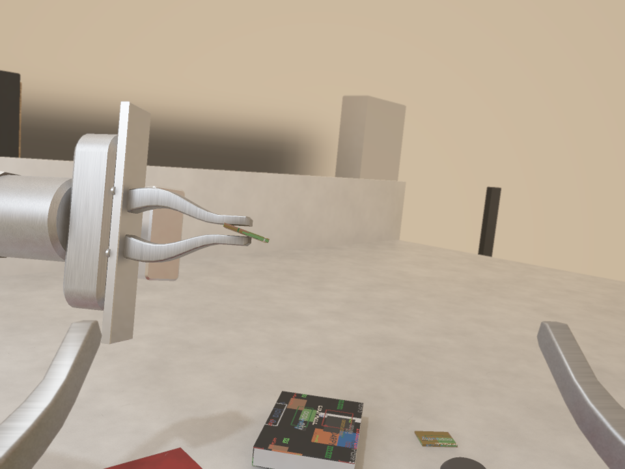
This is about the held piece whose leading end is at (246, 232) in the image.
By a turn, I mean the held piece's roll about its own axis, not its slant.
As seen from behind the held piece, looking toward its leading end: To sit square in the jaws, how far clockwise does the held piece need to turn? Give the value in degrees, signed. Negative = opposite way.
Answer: 16
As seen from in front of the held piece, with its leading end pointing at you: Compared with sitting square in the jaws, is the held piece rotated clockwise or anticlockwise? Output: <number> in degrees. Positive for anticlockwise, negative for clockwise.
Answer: -16
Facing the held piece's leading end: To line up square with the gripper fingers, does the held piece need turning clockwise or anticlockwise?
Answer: anticlockwise
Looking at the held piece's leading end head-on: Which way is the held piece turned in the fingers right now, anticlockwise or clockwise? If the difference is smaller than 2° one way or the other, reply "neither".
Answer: clockwise
